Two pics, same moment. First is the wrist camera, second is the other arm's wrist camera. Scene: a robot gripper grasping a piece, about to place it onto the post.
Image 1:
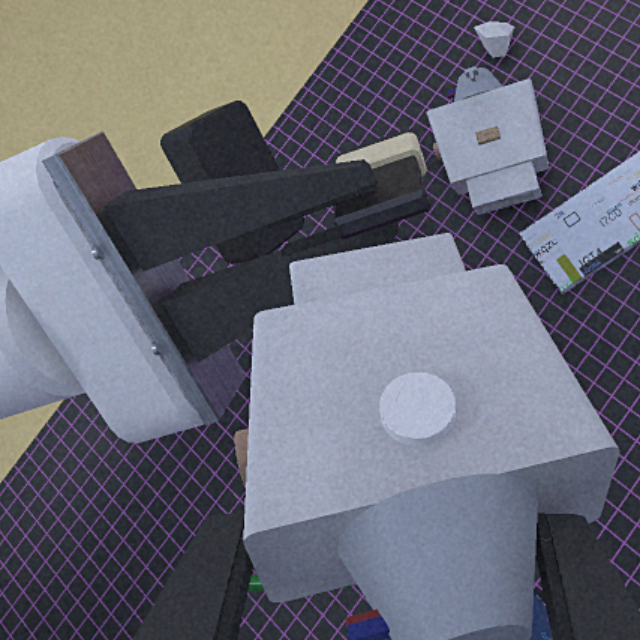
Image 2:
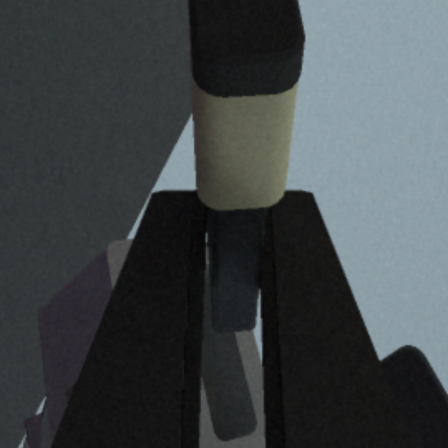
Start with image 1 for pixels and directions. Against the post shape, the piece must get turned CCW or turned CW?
CCW
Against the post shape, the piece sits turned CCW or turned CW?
CW
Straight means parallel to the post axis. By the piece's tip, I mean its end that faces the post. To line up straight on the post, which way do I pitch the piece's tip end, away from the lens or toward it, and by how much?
Away from the lens, 22°
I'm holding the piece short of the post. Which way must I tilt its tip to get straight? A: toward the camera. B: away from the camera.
B
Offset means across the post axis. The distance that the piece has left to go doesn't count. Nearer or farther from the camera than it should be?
farther
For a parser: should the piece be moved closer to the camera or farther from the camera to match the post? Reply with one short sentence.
It should be moved closer to the camera.
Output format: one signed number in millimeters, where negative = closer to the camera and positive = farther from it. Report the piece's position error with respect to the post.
2.5
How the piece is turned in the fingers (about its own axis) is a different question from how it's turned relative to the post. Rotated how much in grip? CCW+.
+3°
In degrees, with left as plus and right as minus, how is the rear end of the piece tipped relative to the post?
-9°
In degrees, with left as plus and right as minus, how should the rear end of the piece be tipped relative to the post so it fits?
+9°
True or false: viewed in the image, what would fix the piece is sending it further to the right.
True
